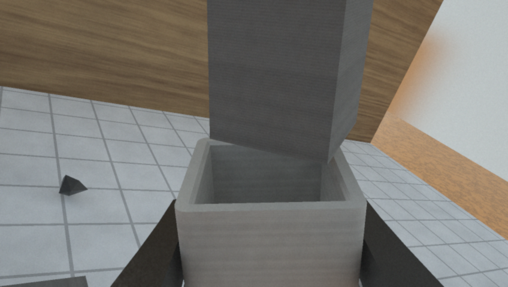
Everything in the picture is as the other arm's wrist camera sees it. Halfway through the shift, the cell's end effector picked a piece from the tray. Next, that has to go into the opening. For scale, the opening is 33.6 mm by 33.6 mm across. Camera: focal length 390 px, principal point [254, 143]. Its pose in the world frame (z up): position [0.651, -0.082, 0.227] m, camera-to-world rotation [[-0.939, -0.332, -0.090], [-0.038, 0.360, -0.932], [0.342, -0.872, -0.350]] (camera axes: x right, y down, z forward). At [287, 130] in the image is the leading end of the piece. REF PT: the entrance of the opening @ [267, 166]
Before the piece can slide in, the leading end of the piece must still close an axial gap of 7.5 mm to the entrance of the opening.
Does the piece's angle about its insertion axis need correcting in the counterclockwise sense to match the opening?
Yes.
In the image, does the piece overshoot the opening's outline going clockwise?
Yes.
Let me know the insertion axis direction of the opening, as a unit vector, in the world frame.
[-0.37, -0.04, -0.93]
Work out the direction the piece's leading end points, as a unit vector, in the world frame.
[-0.31, -0.05, -0.95]
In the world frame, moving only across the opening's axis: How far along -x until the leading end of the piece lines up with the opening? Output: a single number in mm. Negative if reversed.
-4.9
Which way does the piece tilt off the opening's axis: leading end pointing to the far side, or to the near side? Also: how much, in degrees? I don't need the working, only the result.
1° to the far side
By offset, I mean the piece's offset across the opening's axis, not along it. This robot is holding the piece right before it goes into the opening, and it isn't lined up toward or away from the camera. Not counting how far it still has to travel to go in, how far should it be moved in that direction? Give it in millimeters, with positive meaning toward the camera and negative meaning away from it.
+6.4 mm
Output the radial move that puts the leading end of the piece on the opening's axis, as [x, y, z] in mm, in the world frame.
[4.9, 6.3, -2.2]
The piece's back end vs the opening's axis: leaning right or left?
Right
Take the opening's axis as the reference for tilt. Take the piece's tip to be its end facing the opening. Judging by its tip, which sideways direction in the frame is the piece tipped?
Left
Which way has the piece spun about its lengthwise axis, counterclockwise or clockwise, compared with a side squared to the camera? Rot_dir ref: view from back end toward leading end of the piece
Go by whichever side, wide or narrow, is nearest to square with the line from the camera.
Clockwise
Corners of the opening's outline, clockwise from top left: [210, 142], [322, 139], [347, 198], [193, 201]
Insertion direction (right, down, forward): [0.03, 0.92, 0.39]
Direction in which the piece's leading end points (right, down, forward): [-0.03, 0.91, 0.41]
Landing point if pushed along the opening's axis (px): [287, 155]
